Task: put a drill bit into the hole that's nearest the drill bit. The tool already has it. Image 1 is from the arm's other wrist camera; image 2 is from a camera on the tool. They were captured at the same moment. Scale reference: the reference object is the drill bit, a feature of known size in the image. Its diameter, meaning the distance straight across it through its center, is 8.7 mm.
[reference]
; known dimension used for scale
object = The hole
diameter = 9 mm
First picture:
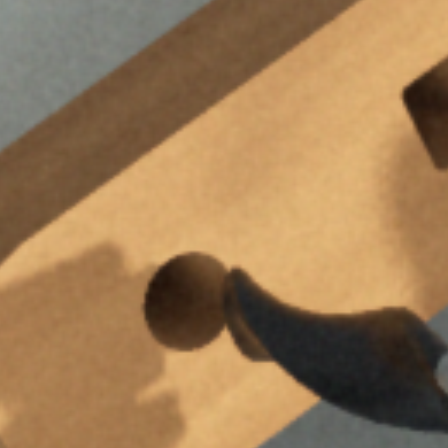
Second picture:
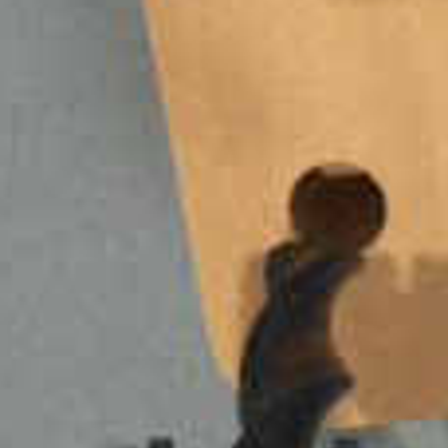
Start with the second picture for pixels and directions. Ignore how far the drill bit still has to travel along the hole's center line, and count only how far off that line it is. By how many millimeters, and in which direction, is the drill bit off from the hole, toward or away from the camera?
0.9 mm away from the camera

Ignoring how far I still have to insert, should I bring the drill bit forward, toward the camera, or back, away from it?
I should bring it forward.

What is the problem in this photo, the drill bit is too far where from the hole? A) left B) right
A

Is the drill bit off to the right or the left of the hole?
It's off to the left.
